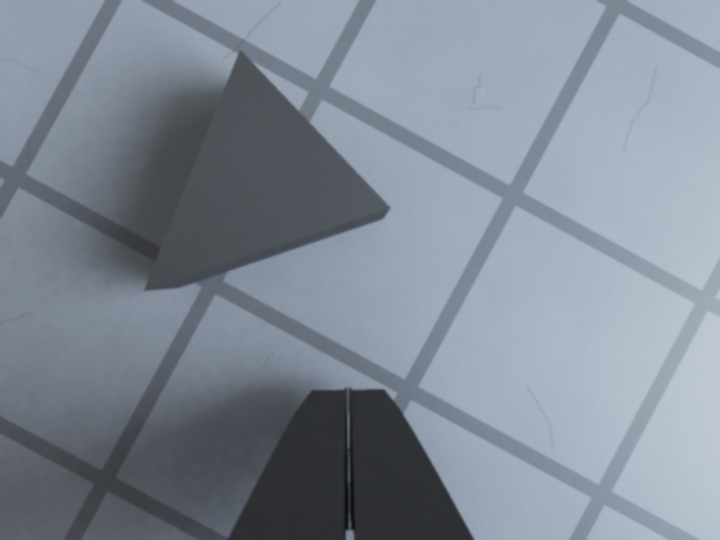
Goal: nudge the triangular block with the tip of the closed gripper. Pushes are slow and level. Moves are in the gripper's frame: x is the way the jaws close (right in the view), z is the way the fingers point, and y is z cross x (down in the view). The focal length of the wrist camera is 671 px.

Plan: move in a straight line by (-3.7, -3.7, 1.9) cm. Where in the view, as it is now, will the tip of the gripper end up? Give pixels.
(166, 219)

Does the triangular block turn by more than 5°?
Yes.
